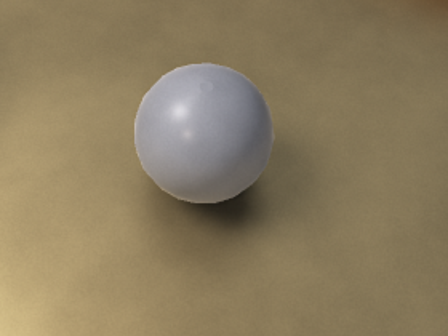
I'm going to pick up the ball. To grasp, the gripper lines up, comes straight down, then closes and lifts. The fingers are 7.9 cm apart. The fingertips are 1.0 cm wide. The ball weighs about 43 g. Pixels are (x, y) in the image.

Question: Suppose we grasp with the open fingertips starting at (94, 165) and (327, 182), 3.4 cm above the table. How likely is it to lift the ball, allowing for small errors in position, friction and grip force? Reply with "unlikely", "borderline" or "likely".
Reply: unlikely
